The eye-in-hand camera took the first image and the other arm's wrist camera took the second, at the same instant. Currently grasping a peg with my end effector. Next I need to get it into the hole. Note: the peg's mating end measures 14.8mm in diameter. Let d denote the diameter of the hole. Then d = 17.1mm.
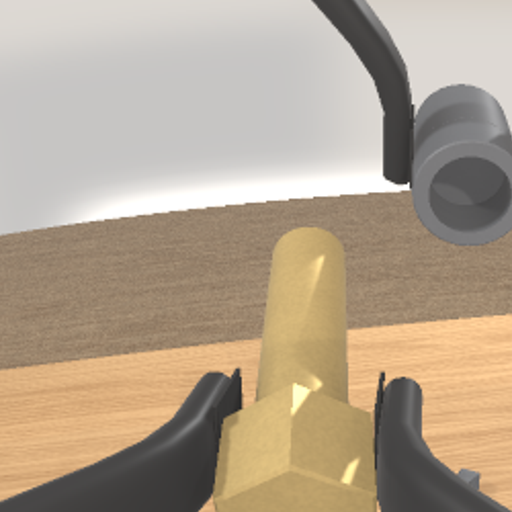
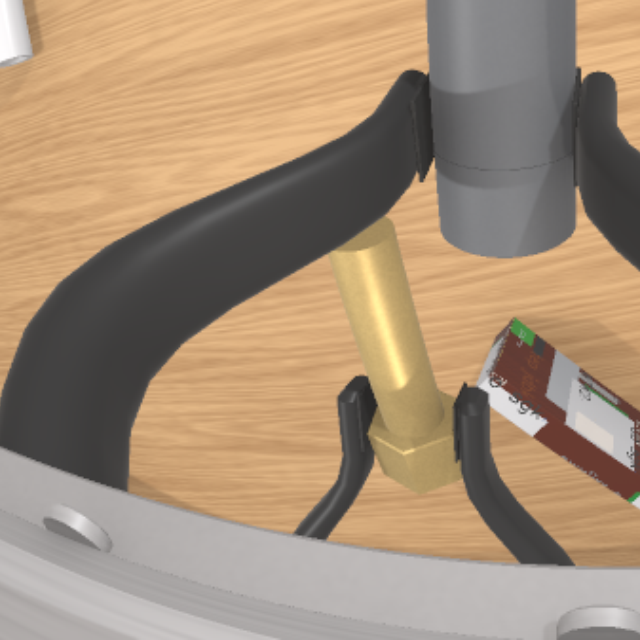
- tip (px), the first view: (308, 258)
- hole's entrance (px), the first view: (470, 195)
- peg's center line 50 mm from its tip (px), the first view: (300, 432)
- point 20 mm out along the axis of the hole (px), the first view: (476, 238)
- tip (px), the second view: (358, 232)
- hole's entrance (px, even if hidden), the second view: (508, 225)
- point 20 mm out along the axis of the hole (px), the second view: (512, 319)
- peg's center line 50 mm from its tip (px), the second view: (412, 409)
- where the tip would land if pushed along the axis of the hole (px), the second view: (353, 193)
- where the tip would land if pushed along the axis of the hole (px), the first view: (314, 239)

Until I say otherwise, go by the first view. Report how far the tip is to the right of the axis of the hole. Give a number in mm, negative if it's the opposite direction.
-31.6

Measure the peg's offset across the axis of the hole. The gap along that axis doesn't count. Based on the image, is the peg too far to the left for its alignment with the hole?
Yes

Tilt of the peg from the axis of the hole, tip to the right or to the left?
left

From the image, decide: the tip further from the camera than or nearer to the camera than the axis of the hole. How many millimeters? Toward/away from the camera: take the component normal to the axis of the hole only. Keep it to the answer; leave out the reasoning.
further, 13.2 mm

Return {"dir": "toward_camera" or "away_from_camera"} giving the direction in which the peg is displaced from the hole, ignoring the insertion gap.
{"dir": "away_from_camera"}

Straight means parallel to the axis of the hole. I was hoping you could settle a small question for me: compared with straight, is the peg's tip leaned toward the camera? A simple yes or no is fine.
Yes

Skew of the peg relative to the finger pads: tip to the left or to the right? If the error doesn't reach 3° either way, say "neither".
left

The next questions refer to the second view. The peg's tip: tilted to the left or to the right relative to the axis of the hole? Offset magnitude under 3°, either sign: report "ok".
left

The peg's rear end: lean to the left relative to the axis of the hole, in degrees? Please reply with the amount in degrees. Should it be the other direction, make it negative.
-6
